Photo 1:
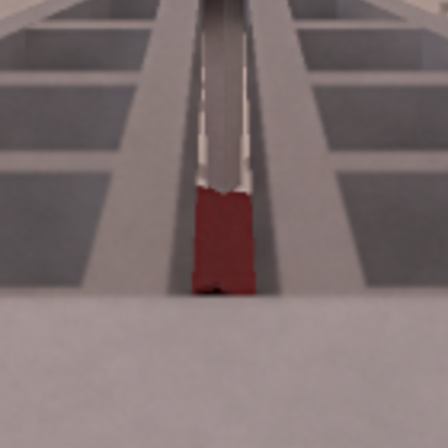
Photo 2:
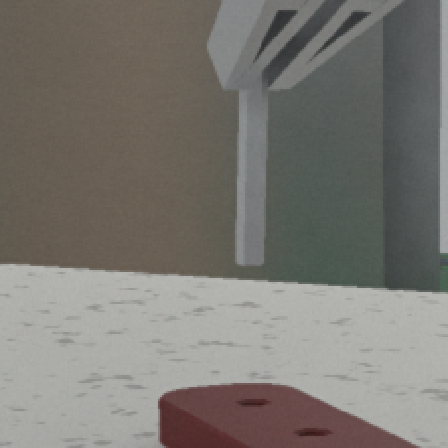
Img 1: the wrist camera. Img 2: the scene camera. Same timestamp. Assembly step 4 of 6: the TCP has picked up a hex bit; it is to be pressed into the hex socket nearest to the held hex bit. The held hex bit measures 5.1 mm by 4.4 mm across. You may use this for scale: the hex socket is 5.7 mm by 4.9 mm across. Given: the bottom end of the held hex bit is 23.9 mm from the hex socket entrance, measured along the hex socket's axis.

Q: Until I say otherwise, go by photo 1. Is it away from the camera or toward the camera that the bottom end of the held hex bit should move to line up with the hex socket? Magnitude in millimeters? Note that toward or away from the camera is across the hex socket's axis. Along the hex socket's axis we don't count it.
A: toward, 4 mm
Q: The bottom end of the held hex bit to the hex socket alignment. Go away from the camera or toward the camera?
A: toward
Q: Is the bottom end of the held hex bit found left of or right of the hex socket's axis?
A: right
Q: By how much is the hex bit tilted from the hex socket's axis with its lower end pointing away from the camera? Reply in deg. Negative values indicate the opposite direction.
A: 1
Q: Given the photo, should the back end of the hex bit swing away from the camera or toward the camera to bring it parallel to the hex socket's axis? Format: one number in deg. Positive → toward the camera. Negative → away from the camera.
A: -1
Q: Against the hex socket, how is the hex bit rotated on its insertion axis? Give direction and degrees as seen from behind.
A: Anticlockwise 13°
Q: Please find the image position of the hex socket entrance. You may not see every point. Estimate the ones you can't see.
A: [214, 303]
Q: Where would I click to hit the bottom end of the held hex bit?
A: [223, 178]
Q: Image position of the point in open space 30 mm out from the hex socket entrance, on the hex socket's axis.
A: [204, 176]
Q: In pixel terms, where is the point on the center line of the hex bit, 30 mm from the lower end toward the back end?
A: [223, 29]
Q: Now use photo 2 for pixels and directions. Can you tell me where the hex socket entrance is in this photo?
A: [253, 402]
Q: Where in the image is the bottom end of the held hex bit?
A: [249, 265]
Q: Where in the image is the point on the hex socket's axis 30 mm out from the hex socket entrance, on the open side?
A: [250, 234]
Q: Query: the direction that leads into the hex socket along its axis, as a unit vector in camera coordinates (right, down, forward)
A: [0.00, 0.97, 0.23]
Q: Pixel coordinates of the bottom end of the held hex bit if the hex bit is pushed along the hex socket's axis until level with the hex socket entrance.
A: [251, 397]
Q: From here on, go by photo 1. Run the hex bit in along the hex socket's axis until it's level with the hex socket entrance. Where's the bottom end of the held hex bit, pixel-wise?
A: [230, 278]
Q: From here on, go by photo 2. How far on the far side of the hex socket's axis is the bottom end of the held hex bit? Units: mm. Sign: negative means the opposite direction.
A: 4
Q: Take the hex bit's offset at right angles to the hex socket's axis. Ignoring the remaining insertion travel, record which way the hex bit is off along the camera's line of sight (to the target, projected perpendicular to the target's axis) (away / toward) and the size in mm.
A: Away, 4 mm
